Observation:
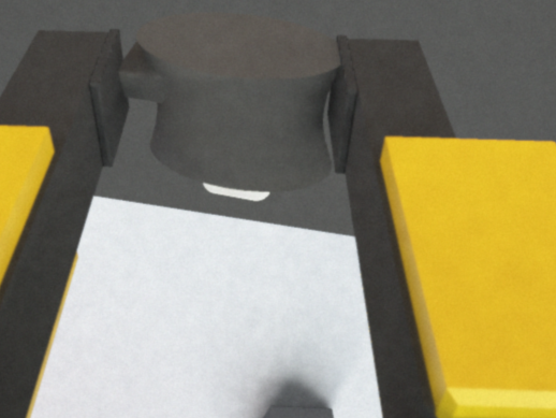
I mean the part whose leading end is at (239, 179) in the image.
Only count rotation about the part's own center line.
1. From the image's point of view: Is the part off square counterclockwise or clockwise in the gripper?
Clockwise
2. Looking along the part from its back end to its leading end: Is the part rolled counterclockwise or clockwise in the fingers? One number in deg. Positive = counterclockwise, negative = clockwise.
-12
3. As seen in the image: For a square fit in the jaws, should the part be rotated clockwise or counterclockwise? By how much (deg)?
Counterclockwise, 12 deg
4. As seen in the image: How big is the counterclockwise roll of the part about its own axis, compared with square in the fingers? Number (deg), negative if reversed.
-12
